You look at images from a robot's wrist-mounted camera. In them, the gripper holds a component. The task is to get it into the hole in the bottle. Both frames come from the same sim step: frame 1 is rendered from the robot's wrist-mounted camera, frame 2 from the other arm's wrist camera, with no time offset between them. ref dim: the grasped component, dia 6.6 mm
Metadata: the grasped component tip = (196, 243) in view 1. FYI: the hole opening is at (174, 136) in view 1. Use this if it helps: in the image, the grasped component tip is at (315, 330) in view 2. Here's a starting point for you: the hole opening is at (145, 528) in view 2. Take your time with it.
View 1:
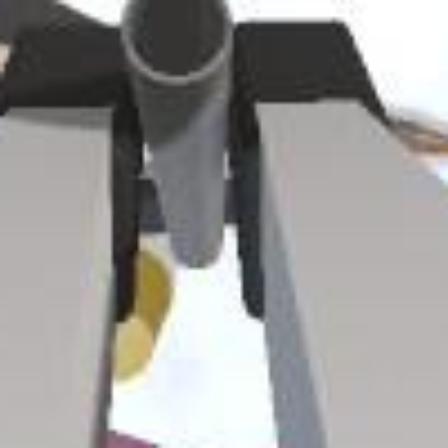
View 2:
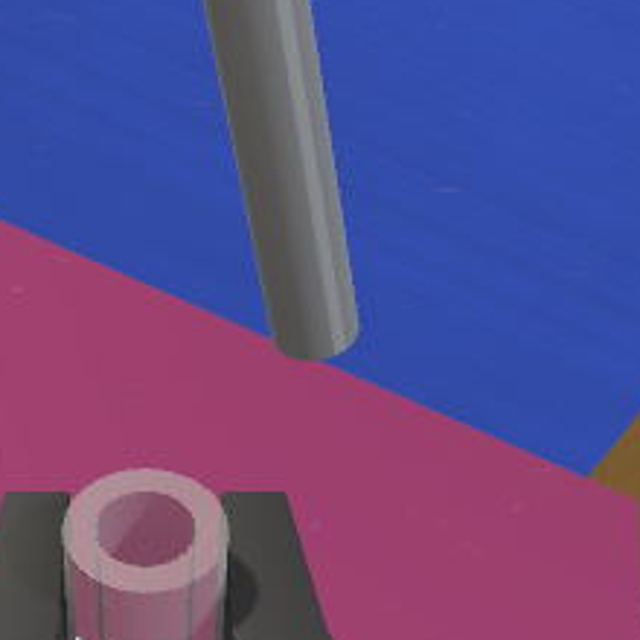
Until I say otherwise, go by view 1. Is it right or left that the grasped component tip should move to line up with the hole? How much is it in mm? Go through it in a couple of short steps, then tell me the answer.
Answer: Leading end at (196, 243), hole at (174, 136)
Gap along the axis ≈ 18.7 mm
Pushed straight in, it lands at (195, 229)
Its miss has a component of 21.6 px right
Scale that way ≈ 7.35 px/mm
Offset = 21.6 / 7.35 = 2.9 mm
So: 2.9 mm left
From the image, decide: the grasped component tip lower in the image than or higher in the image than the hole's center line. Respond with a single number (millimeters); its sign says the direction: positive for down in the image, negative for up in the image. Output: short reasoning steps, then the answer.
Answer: Leading end at (196, 243), hole at (174, 136)
Gap along the axis ≈ 18.7 mm
Pushed straight in, it lands at (195, 229)
Its miss has a component of 93.4 px down in the image
Scale that way ≈ 7.27 px/mm
Offset = 93.4 / 7.27 = 12.8 mm
So: 12.8
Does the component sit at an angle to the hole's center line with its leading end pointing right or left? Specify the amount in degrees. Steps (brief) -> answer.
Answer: Leading end at (196, 243)
50 mm back along its center line: (191, 193)
If it were straight, that would be at (200, 296)
The difference has a component of 8.3 px left
At about 10.11 px/mm, that's 8.3 / 10.11 = 0.8 mm
Its tail end leans asin(0.8 / 50) = 1° that way, so its leading end points right
So: 1° right
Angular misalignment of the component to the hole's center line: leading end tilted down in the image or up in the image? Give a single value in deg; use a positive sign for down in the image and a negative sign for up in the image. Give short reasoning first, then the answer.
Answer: Leading end at (196, 243)
50 mm back along its center line: (191, 193)
If it were straight, that would be at (200, 296)
The difference has a component of 102.0 px up in the image
At about 9.94 px/mm, that's 102.0 / 9.94 = 10.3 mm
Its tail end leans asin(10.3 / 50) = 12° that way, so its leading end points down in the image
So: 12
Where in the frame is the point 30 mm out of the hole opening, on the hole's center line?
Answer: (172, 147)
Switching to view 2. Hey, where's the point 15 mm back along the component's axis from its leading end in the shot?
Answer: (286, 171)
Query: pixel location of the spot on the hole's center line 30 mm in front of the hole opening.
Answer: (145, 234)
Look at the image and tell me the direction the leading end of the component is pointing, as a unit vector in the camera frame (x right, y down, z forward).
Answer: [0.20, 0.73, 0.66]
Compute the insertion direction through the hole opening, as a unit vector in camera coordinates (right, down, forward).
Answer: [0.00, 0.75, 0.66]
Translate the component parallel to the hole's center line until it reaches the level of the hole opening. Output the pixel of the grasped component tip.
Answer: (298, 501)
